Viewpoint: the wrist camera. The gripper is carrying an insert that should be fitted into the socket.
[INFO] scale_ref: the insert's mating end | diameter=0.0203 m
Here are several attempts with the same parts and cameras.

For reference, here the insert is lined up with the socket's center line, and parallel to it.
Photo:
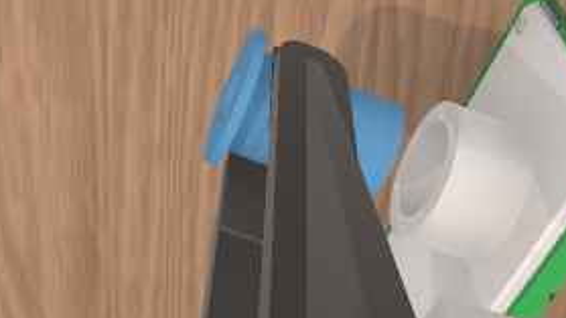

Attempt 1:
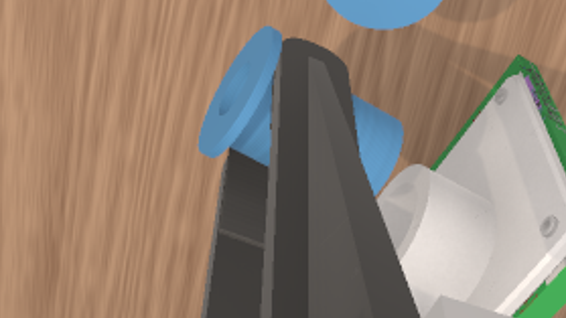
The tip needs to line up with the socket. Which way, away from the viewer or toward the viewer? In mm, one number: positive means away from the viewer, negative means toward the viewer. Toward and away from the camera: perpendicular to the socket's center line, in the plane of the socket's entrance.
0.9
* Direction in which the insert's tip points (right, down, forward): [0.84, 0.48, 0.26]
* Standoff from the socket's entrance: 9.8 mm

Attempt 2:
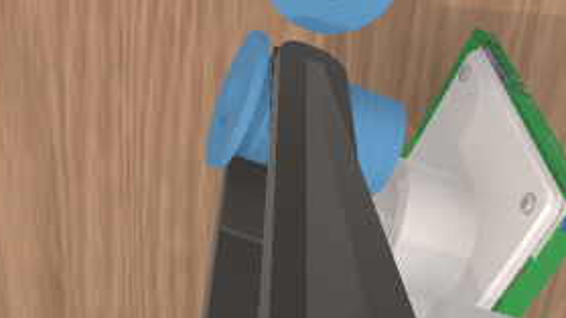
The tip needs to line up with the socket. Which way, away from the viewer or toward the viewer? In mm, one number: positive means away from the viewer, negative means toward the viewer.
9.4
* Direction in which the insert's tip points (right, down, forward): [0.91, 0.34, 0.24]
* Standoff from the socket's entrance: 7.3 mm
